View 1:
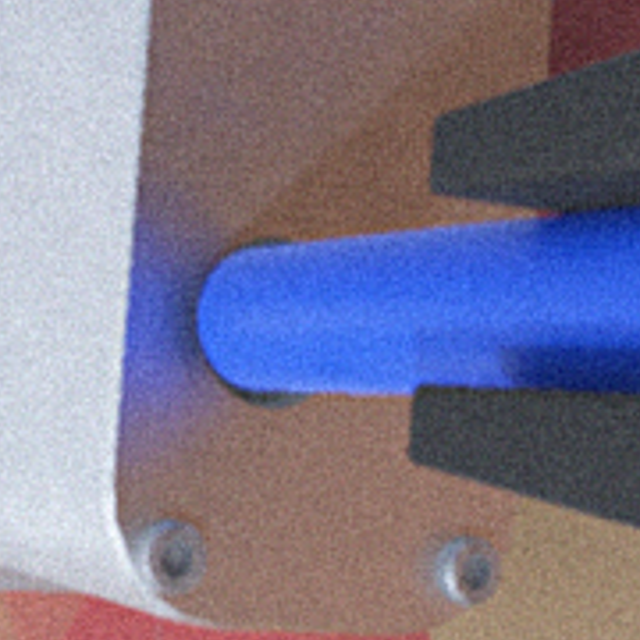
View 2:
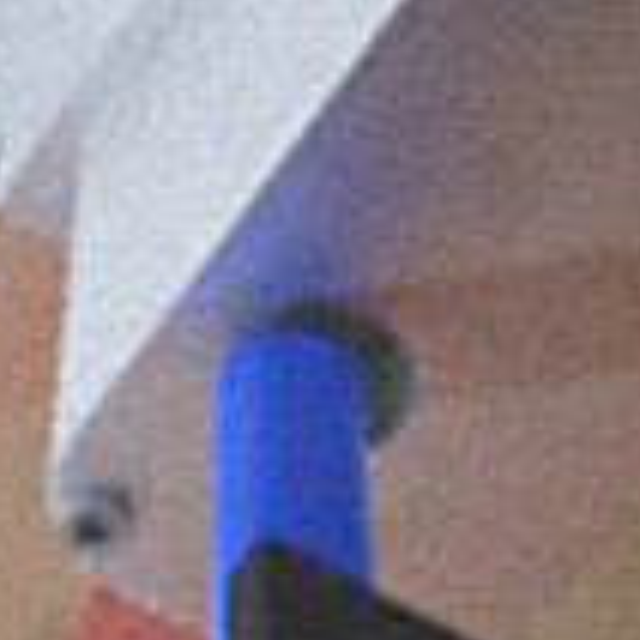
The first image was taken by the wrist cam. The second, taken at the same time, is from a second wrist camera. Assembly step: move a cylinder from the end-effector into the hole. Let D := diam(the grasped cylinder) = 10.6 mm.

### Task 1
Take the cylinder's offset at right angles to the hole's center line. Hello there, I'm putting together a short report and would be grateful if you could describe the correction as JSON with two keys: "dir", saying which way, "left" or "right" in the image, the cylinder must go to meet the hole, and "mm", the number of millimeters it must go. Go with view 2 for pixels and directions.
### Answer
{"dir": "right", "mm": 3}
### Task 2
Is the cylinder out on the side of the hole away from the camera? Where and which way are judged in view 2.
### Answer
No
